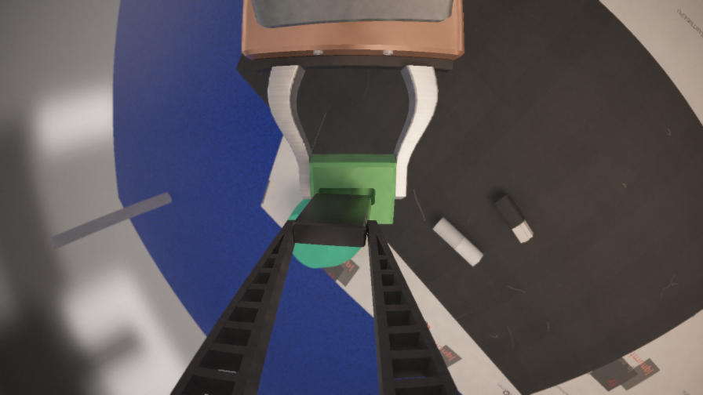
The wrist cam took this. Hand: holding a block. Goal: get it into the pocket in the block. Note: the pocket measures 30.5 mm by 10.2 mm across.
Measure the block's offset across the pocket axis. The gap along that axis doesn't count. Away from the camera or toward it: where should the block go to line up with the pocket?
Toward it
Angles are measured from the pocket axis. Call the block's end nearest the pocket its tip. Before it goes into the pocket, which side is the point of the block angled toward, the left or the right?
It's angled toward the right.
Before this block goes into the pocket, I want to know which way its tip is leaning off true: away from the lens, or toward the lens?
Away from the lens
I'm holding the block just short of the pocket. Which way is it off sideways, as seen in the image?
Left.
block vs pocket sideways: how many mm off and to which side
1.9 mm, left
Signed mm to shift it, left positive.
-1.9 mm
